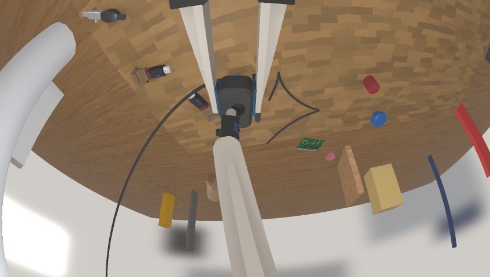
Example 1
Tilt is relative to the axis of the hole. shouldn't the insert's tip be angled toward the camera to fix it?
yes
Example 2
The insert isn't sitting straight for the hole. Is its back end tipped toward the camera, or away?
Toward
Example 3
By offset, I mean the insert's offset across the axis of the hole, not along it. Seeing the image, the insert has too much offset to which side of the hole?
The left
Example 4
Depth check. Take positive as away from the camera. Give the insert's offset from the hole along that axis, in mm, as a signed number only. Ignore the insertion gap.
+4
